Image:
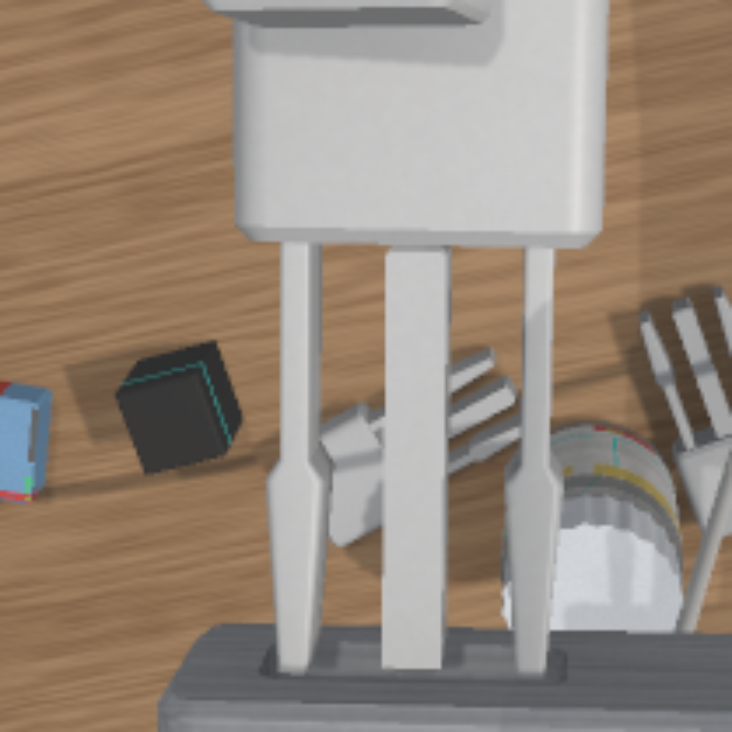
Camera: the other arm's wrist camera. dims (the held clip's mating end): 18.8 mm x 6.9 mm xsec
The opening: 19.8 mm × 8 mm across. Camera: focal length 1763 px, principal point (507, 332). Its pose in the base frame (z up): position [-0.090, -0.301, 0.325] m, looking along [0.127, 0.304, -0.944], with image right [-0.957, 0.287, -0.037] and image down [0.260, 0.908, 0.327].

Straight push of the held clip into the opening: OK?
Yes. It's lined up and straight, so slide it straight in.

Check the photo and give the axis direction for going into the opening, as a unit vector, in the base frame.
[0.29, 0.93, 0.20]

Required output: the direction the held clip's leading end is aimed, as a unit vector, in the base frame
[0.29, 0.93, 0.20]

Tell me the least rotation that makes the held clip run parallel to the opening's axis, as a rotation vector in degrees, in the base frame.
[0, 0, 0]

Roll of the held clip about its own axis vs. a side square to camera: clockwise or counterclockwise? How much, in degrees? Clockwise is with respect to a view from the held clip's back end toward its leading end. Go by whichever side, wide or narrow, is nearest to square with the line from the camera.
3.4° clockwise
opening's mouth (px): (415, 662)
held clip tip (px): (414, 658)
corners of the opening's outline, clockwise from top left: (272, 640), (566, 646), (568, 685), (254, 678)
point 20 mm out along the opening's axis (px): (419, 358)
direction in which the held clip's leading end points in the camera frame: [-0.02, 0.99, 0.13]
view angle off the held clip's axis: 71.8°

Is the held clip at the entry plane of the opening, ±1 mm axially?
yes
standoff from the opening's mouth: 0 mm
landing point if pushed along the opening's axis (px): (414, 661)
